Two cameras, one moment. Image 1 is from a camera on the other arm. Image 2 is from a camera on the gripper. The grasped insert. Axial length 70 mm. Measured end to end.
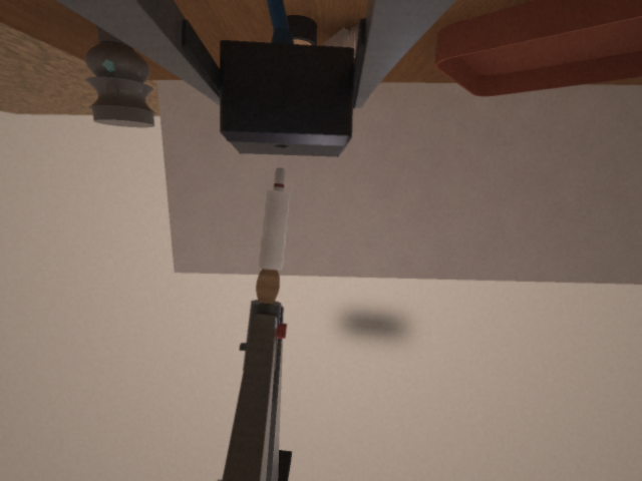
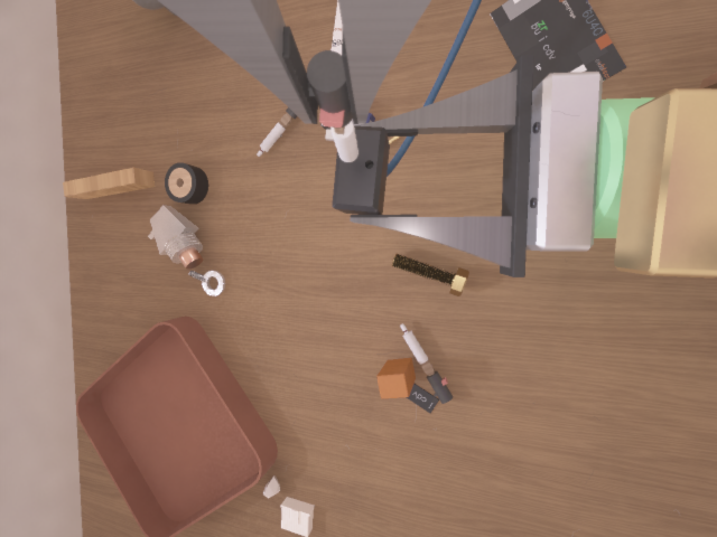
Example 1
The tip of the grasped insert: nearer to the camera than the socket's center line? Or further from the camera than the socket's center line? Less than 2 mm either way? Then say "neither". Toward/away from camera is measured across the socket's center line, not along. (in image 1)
Further
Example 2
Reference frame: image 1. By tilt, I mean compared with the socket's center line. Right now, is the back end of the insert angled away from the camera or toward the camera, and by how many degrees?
Toward the camera, 4.8 degrees
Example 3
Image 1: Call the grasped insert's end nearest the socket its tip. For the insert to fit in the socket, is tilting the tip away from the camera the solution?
No
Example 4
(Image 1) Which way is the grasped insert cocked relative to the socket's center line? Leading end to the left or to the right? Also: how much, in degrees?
Right, 5.4 degrees
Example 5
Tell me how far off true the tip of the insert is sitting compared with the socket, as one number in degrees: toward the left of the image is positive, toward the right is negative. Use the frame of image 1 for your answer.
-5.4°
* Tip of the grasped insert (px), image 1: [280, 168]
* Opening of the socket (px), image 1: [281, 146]
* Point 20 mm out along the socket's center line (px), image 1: [280, 209]
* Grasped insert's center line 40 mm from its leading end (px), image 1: [268, 283]
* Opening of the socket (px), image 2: [369, 164]
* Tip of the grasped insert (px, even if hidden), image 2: [350, 158]
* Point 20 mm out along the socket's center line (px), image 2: [363, 153]
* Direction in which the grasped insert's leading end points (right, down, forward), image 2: [0.06, 0.01, 1.00]
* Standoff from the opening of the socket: 5.9 mm
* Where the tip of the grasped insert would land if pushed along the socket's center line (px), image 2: [352, 161]
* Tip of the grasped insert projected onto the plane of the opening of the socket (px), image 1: [281, 151]
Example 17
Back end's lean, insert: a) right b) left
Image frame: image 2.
a
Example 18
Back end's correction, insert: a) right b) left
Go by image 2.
b
